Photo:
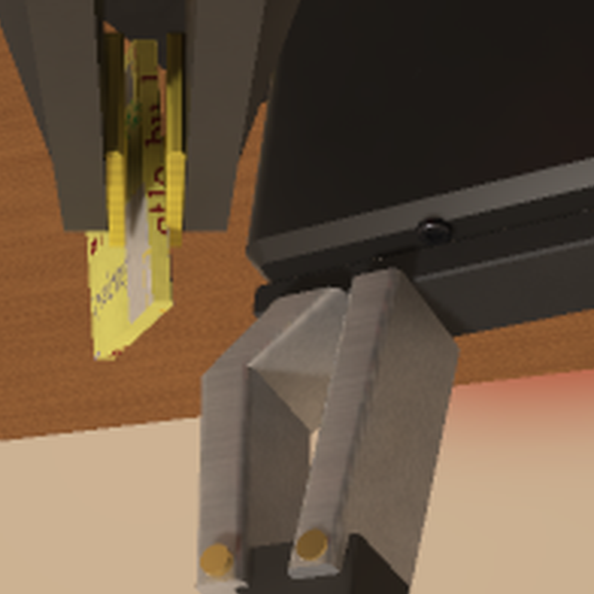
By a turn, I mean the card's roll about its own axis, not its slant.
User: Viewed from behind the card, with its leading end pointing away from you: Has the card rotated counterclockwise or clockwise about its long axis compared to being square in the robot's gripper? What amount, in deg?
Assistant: Counterclockwise, 3.6°
